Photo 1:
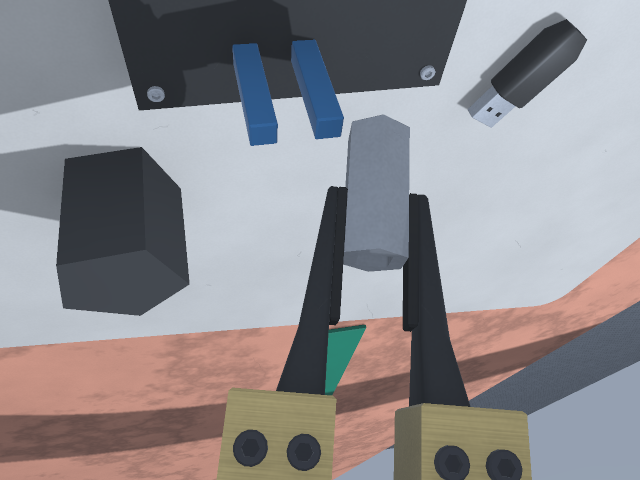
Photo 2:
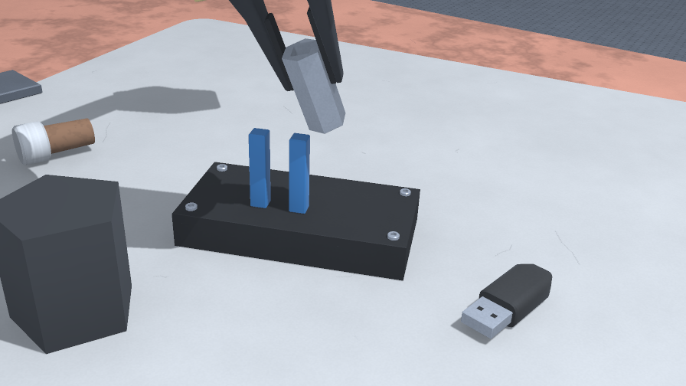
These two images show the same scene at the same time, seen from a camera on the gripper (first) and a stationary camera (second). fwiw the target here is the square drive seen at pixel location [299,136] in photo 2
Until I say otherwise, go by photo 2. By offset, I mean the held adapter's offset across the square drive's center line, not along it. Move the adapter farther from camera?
No
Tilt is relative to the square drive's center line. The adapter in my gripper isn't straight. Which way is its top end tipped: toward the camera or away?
Toward the camera.
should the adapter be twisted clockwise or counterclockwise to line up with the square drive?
clockwise
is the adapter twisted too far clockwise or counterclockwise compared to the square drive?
counterclockwise
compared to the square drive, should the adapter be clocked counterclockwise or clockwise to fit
clockwise
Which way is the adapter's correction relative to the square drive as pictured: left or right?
Left
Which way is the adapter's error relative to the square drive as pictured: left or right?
Right
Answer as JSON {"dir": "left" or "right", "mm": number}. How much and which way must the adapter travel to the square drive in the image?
{"dir": "left", "mm": 9.9}
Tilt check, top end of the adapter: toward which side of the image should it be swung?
Right
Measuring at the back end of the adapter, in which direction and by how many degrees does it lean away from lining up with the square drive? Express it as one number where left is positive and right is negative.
+18°
